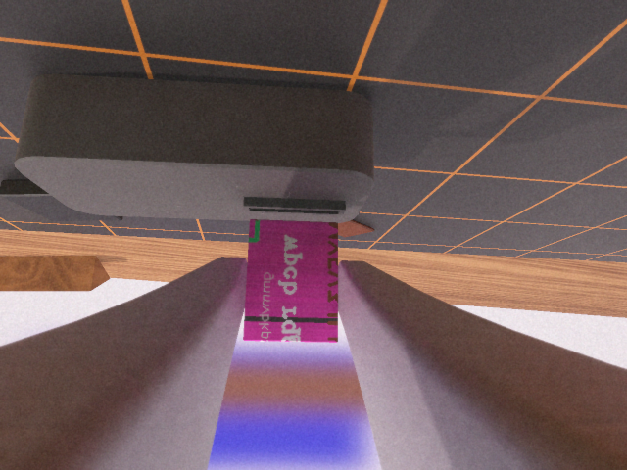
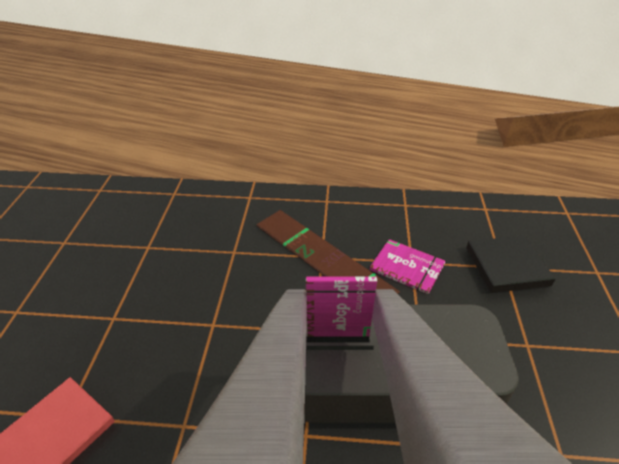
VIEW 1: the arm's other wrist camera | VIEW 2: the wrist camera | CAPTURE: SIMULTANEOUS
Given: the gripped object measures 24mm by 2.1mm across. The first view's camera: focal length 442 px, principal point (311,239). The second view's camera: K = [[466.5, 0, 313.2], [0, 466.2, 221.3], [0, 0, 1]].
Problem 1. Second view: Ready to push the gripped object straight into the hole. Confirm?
Yes. It's lined up and straight, so guide it straight in.
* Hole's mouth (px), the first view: (294,211)
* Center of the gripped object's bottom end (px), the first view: (294,221)
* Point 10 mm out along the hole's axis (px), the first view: (293,246)
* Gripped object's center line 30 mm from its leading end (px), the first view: (290,333)
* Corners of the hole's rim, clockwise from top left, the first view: (248,207), (339,211), (338,214), (249,211)
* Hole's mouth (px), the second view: (337,339)
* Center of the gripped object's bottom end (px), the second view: (338,334)
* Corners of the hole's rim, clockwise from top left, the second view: (306,336), (369,336), (370,342), (306,342)
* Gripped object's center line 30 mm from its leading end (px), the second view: (341,282)
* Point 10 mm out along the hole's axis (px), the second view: (338,324)
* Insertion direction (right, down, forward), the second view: [0.00, 0.75, 0.66]
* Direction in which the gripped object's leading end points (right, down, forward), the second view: [0.00, 0.75, 0.66]
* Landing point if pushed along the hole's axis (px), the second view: (337,338)
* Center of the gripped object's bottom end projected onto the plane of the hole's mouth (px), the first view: (294,211)
